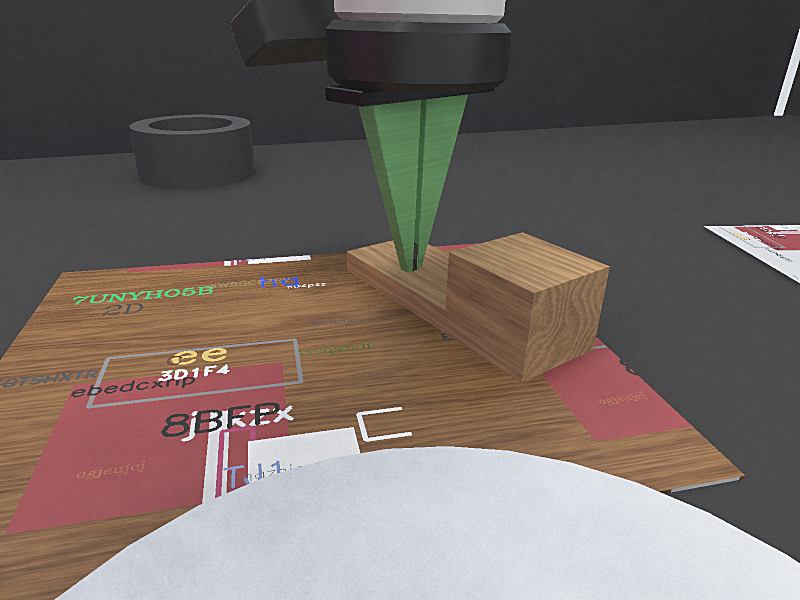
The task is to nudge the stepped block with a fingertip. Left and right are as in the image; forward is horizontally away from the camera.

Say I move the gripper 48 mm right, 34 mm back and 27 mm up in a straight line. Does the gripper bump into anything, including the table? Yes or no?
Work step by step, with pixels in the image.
Path of the gripper's tip: (411, 269) to (516, 248)
Height above the table: 21 mm to 47 mm
After 37 mm, a finger hits the stepped block at (463, 248).
Answer: Yes
